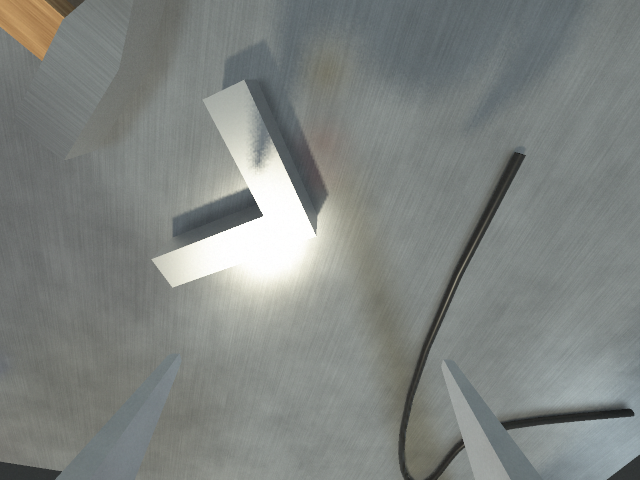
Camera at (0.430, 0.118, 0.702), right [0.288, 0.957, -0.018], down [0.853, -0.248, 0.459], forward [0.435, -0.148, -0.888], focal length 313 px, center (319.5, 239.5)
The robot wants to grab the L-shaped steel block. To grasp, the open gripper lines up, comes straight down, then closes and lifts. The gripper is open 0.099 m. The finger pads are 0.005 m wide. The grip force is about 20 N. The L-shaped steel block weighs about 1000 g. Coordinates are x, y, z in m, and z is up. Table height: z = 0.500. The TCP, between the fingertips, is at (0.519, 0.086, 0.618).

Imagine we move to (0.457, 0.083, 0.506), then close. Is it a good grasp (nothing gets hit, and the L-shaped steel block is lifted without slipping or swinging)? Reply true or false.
false
